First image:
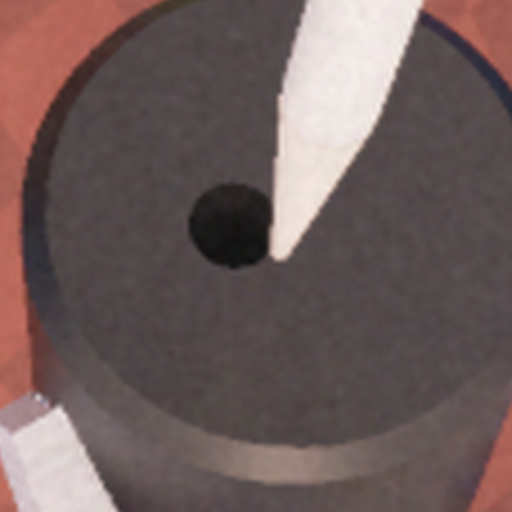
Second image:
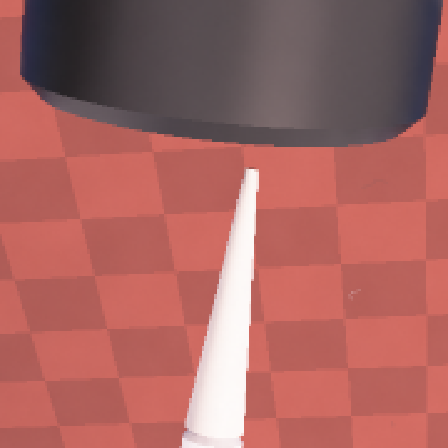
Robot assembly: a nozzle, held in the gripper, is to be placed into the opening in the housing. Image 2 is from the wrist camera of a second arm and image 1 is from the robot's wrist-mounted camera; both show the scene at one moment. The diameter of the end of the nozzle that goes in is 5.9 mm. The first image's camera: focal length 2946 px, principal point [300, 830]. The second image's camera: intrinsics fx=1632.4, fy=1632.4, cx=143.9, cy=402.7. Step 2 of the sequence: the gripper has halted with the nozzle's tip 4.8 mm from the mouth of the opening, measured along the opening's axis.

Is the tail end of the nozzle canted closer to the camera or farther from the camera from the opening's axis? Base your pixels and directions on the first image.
closer

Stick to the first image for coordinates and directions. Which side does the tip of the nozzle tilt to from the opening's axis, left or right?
left

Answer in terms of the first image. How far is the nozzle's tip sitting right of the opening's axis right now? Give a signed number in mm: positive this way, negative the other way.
3.4

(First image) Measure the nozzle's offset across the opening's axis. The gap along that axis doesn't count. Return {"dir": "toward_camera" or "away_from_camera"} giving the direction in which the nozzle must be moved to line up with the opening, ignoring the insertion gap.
{"dir": "away_from_camera"}

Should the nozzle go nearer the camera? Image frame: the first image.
No

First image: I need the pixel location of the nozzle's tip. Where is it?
[279, 251]

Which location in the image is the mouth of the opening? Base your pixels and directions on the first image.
[233, 225]

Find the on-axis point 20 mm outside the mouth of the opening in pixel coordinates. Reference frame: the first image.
[245, 103]

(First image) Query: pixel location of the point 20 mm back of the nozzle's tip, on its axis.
[316, 141]

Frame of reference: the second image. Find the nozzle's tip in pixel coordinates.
[251, 168]

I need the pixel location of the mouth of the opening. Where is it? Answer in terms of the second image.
[262, 110]

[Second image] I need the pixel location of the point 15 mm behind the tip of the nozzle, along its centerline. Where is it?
[229, 322]

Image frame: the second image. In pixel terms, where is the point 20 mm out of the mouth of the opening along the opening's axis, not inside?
[239, 308]

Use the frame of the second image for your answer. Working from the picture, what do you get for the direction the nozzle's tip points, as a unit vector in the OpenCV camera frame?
[0.13, -0.95, -0.27]

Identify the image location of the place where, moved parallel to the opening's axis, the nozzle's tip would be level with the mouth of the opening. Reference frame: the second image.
[257, 118]

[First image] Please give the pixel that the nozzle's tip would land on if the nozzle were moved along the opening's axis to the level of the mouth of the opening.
[276, 277]

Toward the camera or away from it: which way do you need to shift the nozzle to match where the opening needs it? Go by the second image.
Away
